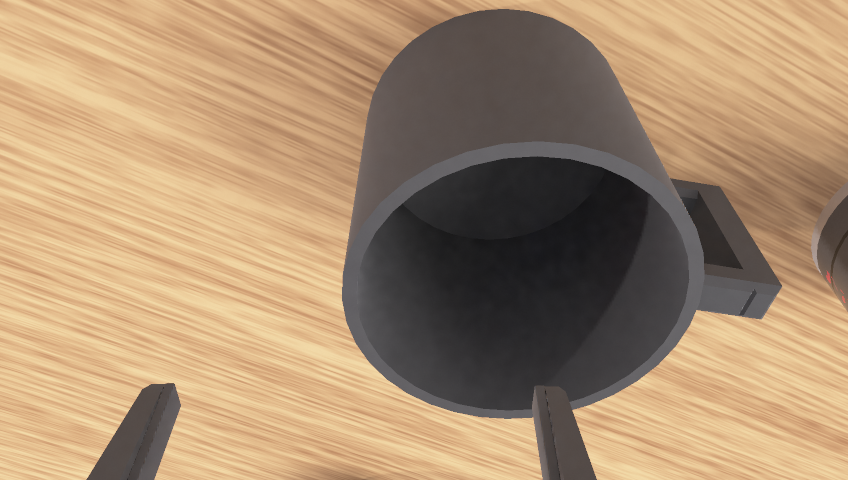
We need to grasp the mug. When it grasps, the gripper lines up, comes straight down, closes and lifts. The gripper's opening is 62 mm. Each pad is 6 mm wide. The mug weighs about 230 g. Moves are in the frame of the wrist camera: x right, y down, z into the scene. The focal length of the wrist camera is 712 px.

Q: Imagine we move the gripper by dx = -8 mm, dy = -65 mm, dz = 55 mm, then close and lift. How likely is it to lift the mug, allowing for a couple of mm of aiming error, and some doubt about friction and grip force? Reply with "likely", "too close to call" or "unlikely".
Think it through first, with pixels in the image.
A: Open fingertips: (222, 88) and (468, 89)
Their height above the table: 46 mm
Way in: a finger hits the mug at (483, 163).
Answer: unlikely

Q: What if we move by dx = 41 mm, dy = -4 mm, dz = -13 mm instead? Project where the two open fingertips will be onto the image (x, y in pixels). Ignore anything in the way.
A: (410, 382) and (805, 384)

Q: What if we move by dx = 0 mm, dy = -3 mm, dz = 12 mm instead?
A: (199, 363) and (523, 365)

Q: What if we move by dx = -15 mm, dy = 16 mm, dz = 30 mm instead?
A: (157, 438) and (443, 440)
